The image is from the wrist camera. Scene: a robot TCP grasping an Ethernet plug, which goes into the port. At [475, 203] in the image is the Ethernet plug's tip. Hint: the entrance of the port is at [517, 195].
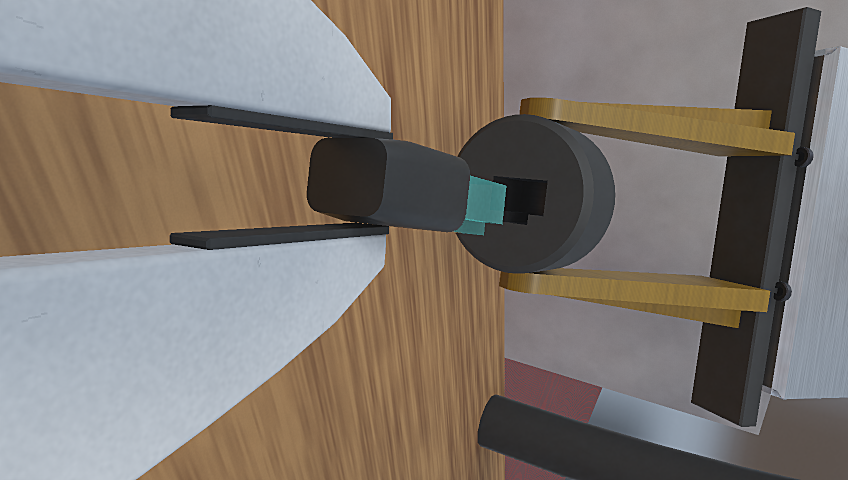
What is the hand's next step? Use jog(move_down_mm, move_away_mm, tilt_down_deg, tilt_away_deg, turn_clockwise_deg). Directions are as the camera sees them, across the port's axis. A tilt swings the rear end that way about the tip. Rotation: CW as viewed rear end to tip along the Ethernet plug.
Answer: jog(-2.2, 2.5, 3, -1, 2)
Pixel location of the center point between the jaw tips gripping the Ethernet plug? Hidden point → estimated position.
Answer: [374, 182]
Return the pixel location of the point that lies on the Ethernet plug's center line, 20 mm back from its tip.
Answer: [409, 189]
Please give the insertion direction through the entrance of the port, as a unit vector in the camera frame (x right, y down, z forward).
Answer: [0.55, -0.01, 0.84]
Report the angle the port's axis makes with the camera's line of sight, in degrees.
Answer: 25
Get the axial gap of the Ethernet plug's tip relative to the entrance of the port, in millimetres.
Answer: 22.8
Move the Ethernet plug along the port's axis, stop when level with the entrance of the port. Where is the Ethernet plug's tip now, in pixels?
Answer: [527, 207]
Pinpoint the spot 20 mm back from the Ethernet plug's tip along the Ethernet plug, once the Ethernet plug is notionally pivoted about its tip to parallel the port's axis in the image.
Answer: [411, 197]
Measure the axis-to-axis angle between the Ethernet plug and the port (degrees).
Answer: 4
